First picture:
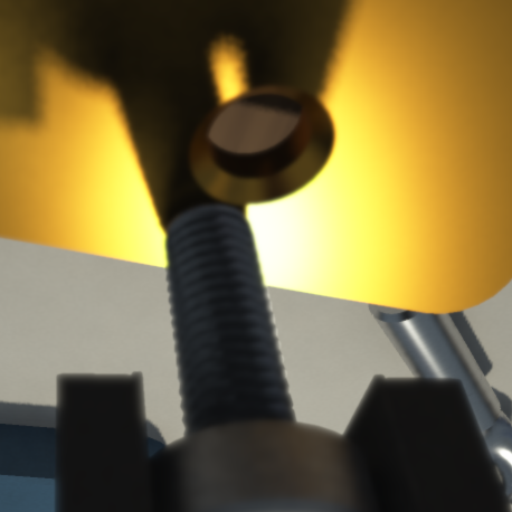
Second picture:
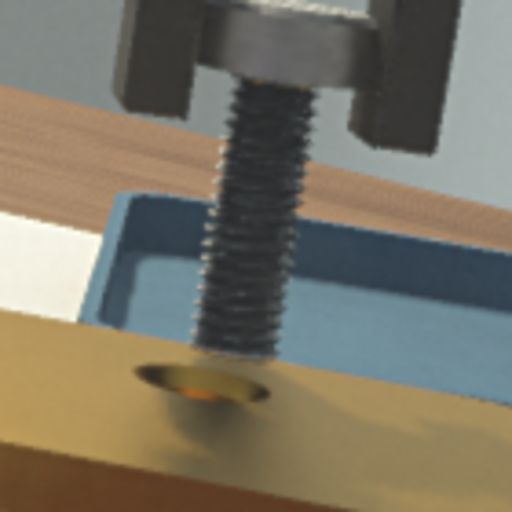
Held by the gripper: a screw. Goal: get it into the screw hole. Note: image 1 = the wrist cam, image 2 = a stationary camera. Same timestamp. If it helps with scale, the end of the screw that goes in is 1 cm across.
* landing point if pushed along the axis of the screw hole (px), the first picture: (206,227)
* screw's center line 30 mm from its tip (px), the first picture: (249,485)
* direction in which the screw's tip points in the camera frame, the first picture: [0.01, -0.76, 0.65]
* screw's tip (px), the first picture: (207,235)
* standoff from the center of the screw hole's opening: 1 mm
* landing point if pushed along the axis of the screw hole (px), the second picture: (230,365)
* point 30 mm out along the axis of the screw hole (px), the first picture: (327,388)
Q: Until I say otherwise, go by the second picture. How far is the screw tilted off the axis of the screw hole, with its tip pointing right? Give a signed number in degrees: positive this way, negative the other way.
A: +1
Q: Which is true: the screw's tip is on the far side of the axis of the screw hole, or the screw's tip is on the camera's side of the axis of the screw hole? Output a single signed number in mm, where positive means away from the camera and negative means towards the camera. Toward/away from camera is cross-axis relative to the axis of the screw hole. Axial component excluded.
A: +11
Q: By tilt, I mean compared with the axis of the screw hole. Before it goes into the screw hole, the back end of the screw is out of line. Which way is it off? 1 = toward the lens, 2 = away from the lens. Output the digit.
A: 2
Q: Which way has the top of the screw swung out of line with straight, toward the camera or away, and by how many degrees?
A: Away from the camera, 3°
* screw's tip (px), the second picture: (233,353)
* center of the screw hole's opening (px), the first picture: (262,149)
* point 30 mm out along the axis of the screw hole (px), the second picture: (252,93)
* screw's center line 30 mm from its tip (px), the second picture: (278,71)
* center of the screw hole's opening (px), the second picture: (201,382)
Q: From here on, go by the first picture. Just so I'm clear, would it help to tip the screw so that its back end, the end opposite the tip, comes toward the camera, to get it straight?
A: Yes
